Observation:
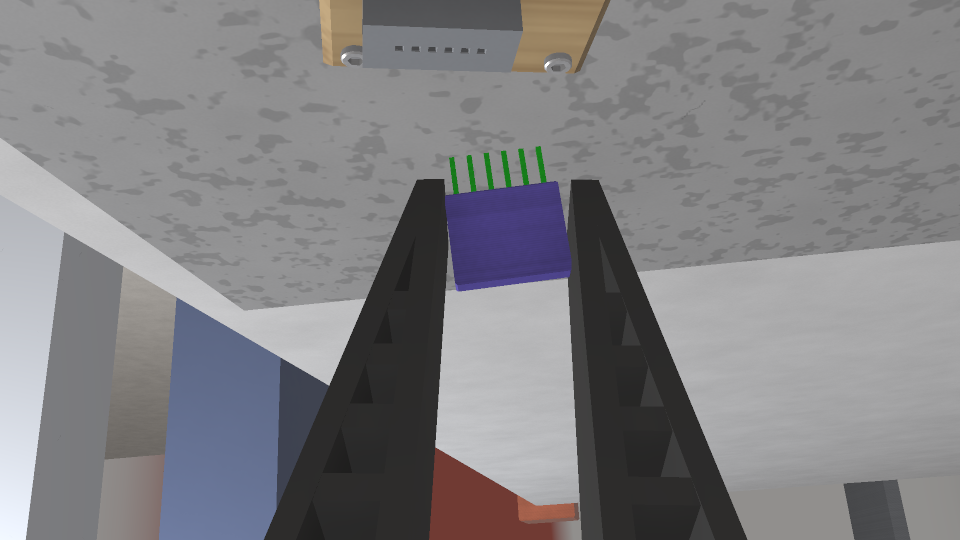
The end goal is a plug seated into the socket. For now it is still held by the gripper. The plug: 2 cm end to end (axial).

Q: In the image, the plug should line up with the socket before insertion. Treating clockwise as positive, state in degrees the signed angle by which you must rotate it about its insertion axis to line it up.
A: +9°

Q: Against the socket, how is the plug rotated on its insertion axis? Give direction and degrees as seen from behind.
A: Anticlockwise 9°

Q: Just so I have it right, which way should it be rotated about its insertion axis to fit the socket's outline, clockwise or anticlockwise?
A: Clockwise

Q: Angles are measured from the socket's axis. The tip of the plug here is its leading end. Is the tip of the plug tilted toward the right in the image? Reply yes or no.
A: no

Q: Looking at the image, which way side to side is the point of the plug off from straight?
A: Left

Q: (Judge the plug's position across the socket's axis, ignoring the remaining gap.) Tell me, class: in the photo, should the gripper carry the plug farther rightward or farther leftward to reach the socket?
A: It should carry it farther leftward.
